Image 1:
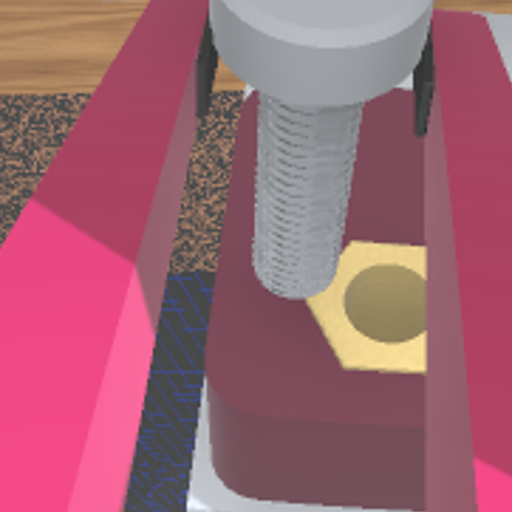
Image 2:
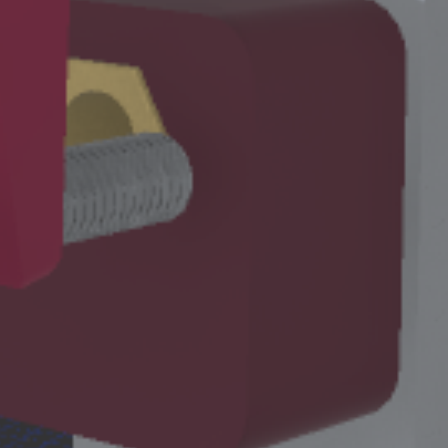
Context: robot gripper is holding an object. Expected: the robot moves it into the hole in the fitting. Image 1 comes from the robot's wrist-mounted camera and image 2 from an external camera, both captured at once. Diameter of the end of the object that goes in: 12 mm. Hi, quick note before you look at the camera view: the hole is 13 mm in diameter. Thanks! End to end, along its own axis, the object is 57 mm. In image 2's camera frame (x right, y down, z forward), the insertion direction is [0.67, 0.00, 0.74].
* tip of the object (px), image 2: (158, 175)
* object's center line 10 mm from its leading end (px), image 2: (110, 185)
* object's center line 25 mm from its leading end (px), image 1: (306, 155)
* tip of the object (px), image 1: (295, 264)

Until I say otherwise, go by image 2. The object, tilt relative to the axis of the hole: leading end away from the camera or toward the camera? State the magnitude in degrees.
0 degrees
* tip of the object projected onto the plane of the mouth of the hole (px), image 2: (176, 172)
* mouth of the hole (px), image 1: (389, 302)
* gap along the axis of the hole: 4 mm
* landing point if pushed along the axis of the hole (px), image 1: (294, 278)
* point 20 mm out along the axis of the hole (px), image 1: (407, 226)
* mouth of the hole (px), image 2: (96, 138)

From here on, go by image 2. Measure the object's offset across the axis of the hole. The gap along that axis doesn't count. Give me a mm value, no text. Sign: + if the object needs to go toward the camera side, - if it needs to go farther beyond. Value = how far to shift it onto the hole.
-12

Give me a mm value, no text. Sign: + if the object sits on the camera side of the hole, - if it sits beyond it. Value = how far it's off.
12

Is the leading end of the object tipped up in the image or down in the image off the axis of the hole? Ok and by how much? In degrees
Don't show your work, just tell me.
up, 1 degree

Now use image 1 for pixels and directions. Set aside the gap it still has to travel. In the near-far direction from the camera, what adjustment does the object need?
Move it nearer the camera.

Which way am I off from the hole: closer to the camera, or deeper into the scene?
Deeper into the scene.
